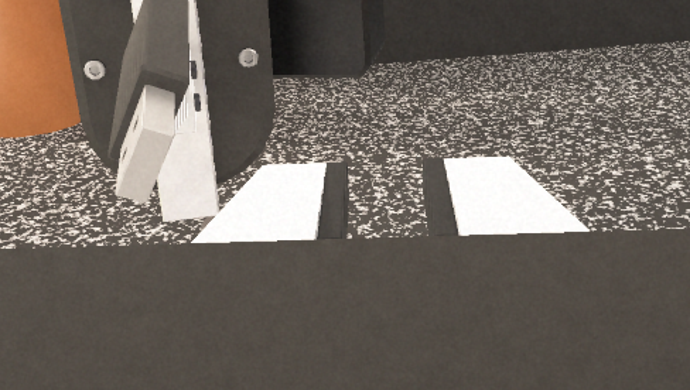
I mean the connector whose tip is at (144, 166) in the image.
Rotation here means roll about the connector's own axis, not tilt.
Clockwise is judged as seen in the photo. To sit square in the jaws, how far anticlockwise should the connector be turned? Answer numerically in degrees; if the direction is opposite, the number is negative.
25.8
